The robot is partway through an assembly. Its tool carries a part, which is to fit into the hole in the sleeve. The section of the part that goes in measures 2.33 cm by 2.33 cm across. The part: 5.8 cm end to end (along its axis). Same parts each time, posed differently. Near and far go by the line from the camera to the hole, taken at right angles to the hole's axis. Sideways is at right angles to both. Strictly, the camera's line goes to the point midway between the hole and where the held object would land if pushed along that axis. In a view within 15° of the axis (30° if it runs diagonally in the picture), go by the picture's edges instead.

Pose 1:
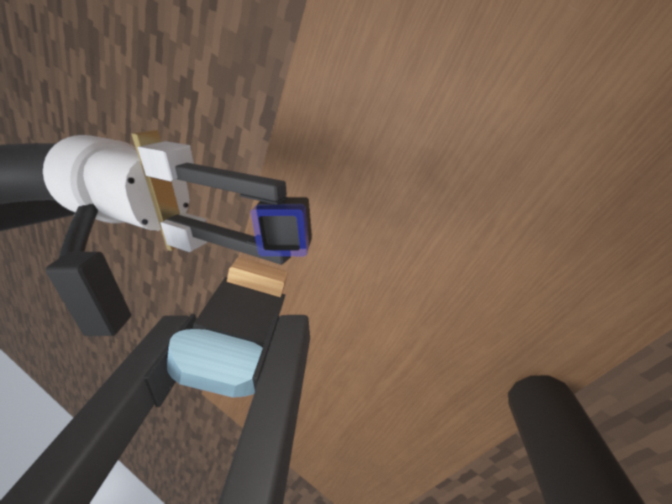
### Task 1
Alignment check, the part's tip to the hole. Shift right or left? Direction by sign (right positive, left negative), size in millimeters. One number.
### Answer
-2.8
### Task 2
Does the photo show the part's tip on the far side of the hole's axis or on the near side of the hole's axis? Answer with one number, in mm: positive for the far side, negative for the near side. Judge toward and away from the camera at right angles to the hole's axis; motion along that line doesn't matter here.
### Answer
-6.2
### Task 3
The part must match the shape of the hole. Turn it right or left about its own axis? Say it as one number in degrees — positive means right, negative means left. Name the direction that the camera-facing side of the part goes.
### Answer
-20
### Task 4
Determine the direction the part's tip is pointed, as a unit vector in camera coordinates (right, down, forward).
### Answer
[0.04, -0.43, 0.90]
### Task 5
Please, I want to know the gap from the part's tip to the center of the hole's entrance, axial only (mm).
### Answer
60.8 mm

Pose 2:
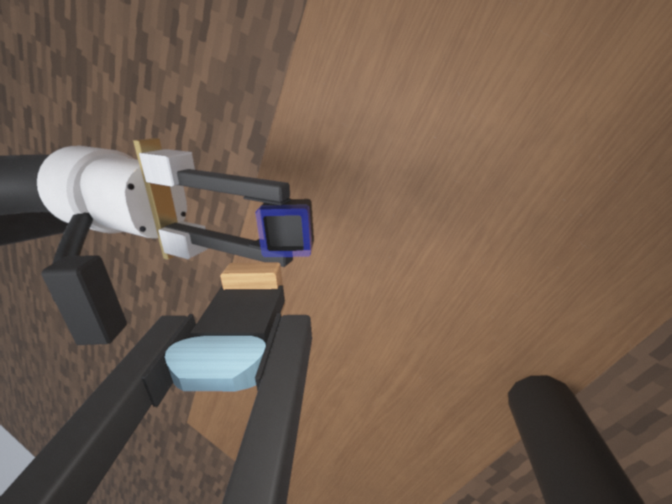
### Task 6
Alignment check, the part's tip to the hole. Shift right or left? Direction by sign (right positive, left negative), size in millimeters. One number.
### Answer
0.0
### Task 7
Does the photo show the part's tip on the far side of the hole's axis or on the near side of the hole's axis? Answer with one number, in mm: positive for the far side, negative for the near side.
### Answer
0.0
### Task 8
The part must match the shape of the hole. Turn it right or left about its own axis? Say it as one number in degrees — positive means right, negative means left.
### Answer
0
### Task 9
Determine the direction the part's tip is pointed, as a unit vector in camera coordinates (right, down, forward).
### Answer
[0.04, -0.43, 0.90]
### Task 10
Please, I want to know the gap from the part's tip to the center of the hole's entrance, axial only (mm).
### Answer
63.2 mm

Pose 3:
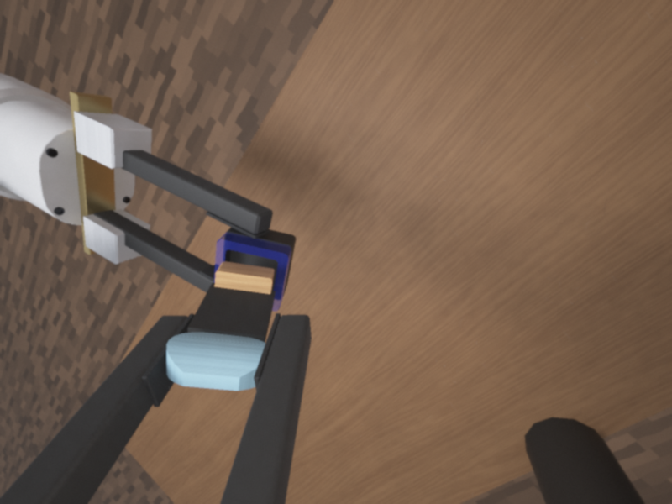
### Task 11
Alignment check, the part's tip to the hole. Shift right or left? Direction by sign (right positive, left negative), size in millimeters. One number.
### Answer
-0.9
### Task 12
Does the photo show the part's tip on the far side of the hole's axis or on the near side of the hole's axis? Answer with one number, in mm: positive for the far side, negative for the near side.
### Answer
2.0
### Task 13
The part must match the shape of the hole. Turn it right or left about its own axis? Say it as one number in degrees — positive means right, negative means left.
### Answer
1
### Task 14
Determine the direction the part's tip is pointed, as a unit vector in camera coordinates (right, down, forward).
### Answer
[-0.08, -0.40, 0.91]
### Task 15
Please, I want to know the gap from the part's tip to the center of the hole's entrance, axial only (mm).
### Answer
4.6 mm

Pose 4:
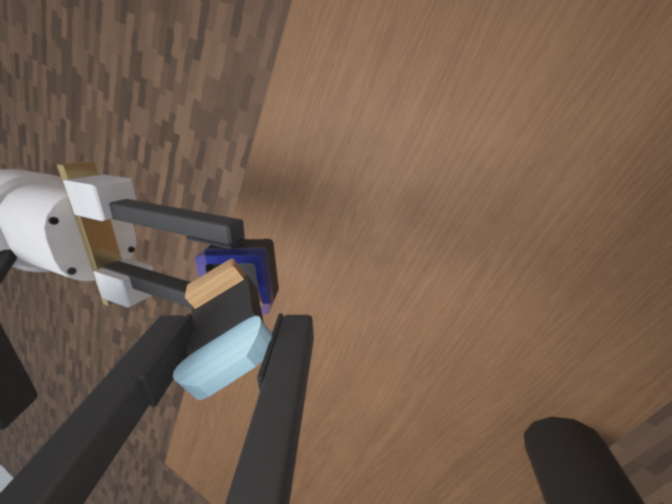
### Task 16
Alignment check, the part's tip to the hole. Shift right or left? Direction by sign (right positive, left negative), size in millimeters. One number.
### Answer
2.2
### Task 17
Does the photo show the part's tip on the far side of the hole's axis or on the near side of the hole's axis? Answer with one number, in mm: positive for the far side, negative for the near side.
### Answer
-2.8
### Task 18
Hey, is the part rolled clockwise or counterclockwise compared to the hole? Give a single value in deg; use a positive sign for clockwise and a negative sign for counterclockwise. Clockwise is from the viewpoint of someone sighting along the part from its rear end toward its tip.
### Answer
-25
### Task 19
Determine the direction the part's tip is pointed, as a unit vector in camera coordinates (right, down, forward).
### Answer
[-0.32, -0.35, 0.88]
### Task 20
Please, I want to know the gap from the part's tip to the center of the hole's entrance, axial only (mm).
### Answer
9.8 mm

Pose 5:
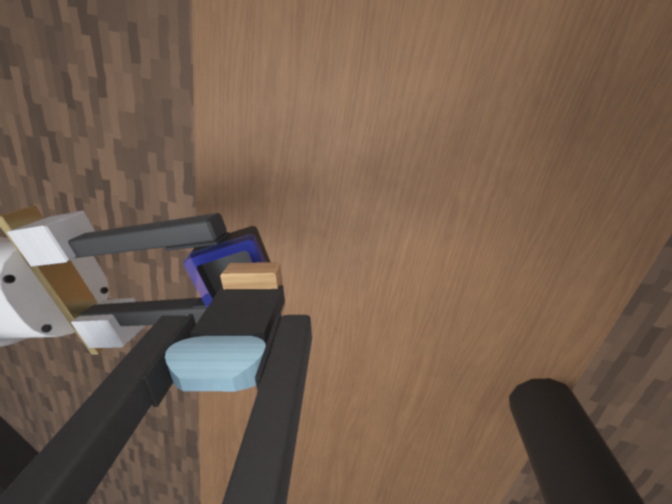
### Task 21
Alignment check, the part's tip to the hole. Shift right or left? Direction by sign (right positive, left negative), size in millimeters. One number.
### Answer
-12.1
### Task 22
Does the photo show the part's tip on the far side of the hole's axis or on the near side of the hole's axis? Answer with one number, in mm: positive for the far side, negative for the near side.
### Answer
-3.6
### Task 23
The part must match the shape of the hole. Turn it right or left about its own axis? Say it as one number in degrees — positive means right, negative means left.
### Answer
-13
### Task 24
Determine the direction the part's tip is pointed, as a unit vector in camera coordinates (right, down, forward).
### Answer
[0.04, -0.43, 0.90]
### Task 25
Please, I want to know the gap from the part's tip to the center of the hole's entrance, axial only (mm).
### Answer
5.8 mm

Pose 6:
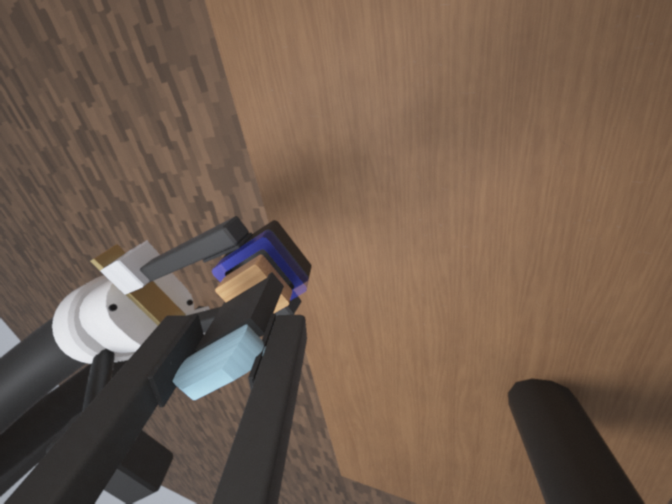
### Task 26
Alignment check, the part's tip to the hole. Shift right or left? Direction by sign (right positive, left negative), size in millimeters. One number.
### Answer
-0.3
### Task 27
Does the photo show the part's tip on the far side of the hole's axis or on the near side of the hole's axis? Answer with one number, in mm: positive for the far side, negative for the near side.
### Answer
0.3
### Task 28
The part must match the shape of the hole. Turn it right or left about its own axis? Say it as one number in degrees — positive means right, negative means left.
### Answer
0
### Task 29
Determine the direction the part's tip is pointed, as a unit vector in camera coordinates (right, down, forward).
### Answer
[0.04, -0.44, 0.90]
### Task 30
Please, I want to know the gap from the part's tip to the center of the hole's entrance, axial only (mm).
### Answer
2.3 mm

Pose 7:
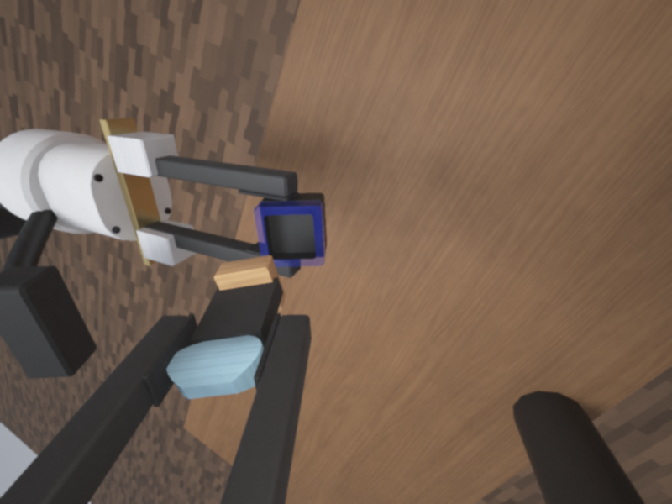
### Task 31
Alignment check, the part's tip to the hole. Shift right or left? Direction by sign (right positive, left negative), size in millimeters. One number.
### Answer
7.1
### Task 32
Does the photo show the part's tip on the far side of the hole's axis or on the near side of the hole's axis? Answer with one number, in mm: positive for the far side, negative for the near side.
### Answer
15.9
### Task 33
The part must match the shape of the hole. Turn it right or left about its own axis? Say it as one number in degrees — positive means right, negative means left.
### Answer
9
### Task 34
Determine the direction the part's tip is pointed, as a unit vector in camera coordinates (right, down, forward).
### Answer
[0.01, -0.51, 0.86]
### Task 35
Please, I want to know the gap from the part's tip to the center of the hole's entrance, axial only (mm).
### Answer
22.2 mm

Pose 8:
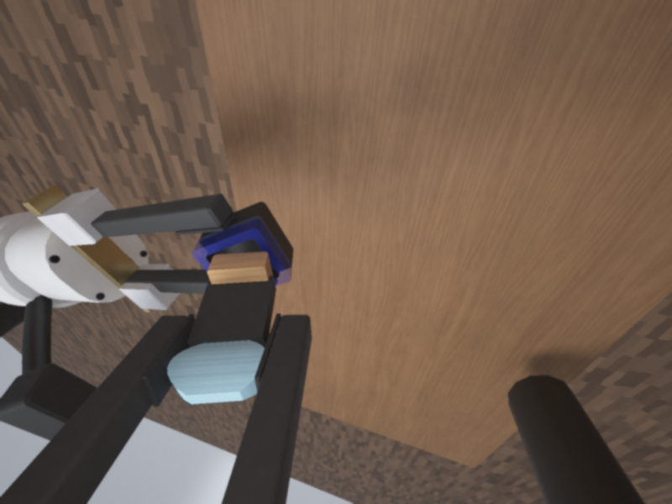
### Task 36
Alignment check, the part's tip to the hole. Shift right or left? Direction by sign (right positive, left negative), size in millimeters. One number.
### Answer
-1.7
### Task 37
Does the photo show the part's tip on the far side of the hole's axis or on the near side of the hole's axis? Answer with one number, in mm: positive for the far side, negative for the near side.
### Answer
0.7
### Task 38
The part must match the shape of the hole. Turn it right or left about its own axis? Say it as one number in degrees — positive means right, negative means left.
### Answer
-20
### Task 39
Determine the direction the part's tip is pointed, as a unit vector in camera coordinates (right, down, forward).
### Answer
[-0.06, -0.62, 0.78]
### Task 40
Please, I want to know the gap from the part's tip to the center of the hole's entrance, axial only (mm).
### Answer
2.1 mm
